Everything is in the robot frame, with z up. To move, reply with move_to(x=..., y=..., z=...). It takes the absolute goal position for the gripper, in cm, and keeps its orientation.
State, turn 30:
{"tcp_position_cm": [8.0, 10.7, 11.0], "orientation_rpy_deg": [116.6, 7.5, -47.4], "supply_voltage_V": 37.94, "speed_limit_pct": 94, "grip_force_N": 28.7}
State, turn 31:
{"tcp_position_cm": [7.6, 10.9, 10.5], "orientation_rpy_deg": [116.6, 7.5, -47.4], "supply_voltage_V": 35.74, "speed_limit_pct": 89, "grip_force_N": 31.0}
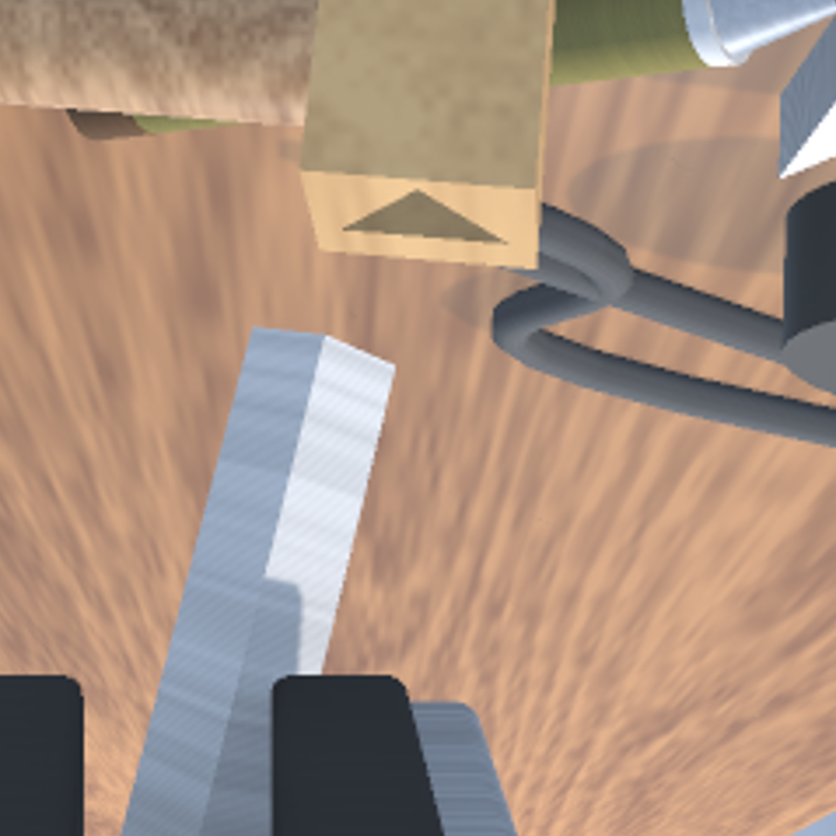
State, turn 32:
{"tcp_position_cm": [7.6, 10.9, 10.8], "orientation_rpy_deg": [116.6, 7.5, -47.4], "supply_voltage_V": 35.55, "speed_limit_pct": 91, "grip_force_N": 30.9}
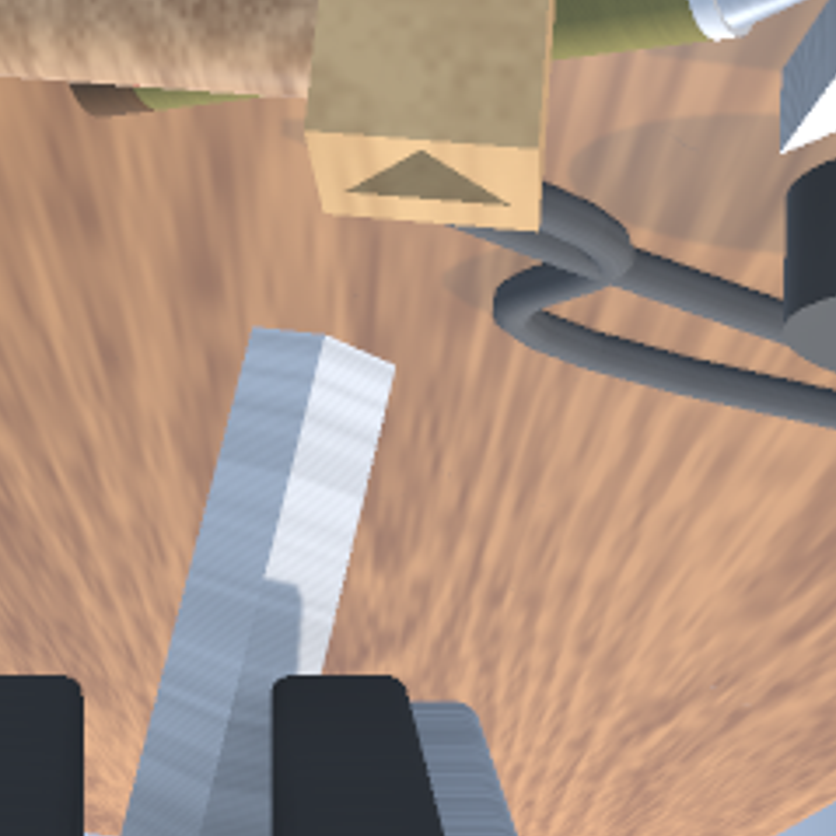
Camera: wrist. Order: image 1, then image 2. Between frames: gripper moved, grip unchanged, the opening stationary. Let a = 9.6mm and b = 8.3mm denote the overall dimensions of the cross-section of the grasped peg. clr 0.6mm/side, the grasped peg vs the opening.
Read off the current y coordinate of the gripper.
10.9
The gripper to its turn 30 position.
move_to(x=8.0, y=10.7, z=11.0)
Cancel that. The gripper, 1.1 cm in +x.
move_to(x=8.7, y=10.9, z=10.8)
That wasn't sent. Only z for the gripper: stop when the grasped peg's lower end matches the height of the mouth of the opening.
move_to(x=7.6, y=10.9, z=9.4)
